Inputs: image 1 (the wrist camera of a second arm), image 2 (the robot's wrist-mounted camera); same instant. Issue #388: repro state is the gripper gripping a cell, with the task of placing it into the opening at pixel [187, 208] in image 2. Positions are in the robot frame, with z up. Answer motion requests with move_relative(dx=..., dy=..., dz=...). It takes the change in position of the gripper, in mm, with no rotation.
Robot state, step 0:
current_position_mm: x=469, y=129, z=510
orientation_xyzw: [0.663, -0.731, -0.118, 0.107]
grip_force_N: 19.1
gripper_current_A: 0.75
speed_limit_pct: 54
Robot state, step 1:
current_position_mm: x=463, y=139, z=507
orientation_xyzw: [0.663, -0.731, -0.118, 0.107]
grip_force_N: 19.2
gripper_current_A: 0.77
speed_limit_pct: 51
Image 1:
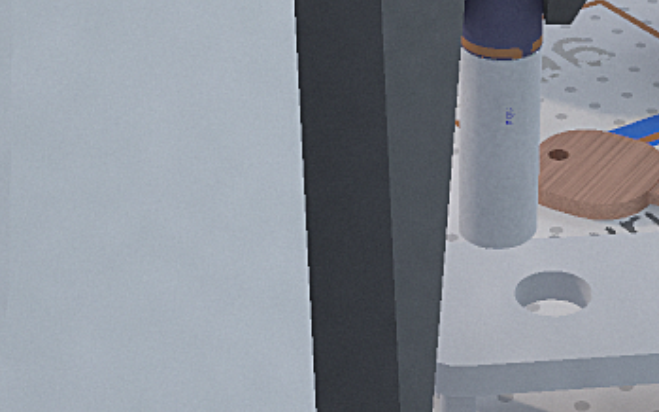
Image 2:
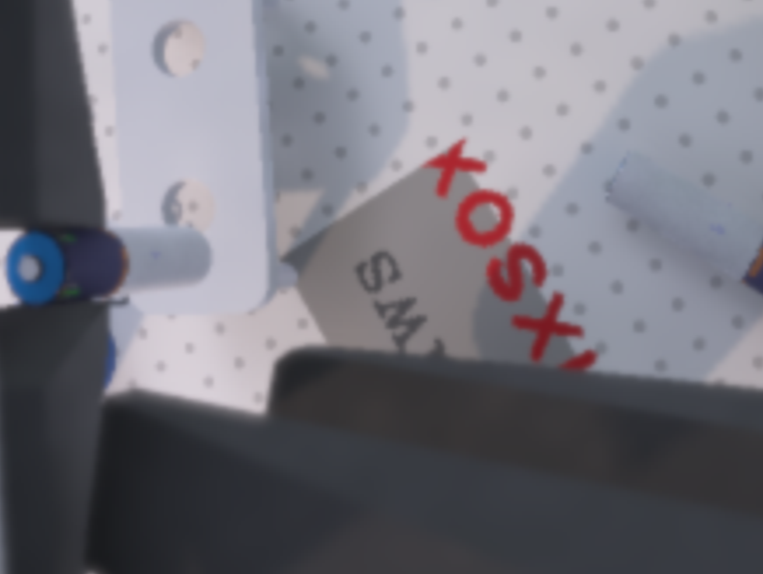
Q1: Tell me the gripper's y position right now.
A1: 139 mm

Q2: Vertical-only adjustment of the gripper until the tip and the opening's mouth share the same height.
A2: move_relative(dx=0, dy=0, dz=-15)

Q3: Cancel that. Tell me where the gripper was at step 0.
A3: x=469, y=129, z=510
